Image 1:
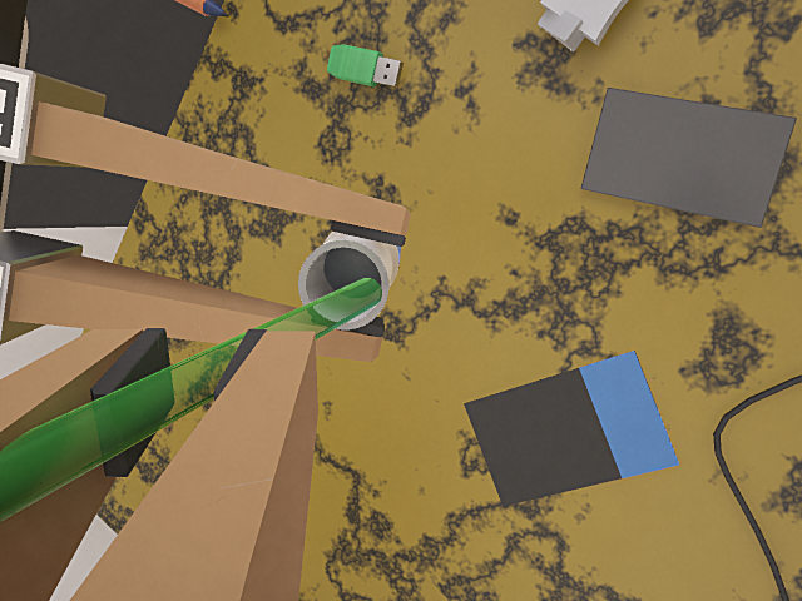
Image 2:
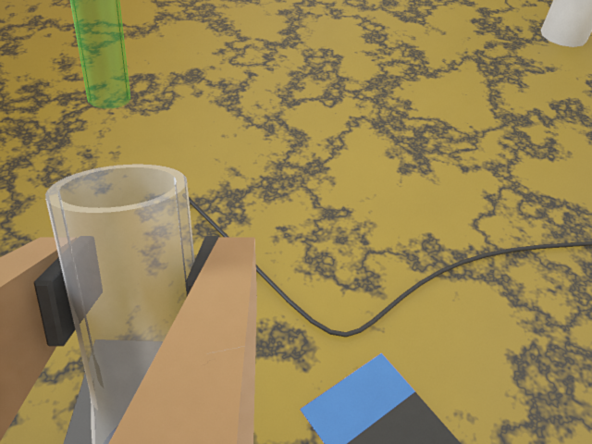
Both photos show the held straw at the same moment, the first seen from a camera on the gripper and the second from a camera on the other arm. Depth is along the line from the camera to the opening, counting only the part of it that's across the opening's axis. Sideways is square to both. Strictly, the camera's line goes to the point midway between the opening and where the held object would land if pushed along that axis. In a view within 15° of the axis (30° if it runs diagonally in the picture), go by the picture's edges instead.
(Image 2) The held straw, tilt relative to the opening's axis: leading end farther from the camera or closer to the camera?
farther
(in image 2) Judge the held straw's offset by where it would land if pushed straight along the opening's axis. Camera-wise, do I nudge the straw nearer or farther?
nearer
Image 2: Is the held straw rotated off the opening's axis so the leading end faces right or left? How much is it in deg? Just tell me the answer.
1° left
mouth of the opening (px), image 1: (343, 285)
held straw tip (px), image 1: (368, 292)
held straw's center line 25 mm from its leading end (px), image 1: (304, 325)
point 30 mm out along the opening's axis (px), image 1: (325, 312)
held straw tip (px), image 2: (109, 98)
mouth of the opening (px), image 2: (118, 185)
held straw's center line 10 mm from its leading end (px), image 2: (98, 23)
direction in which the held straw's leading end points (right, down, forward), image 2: [-0.12, 0.73, 0.67]
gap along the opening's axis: 0.0105 m
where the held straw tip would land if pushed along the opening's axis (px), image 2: (120, 172)
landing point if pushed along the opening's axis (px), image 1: (371, 284)
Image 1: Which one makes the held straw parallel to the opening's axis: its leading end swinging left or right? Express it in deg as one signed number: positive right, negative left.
-19
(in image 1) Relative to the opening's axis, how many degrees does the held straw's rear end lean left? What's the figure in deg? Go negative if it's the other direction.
+19
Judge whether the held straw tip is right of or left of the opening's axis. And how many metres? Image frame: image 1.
0.0054 m right
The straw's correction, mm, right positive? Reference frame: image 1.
-5.4 mm
